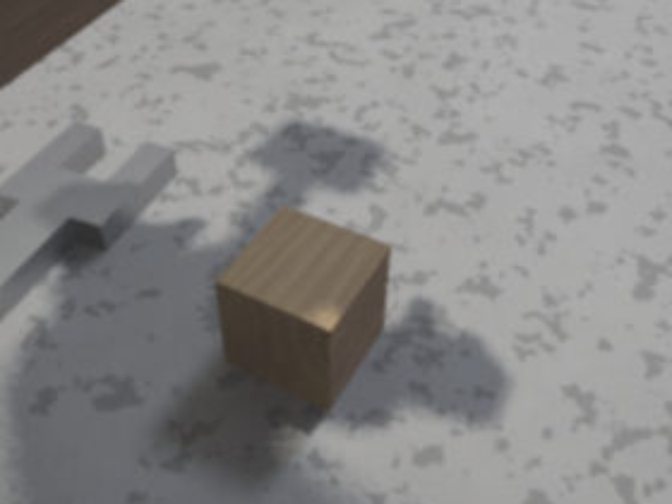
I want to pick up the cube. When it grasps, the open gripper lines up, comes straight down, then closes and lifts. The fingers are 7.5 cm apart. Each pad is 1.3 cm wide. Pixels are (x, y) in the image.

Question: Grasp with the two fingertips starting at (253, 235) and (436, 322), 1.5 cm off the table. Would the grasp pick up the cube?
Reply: Yes
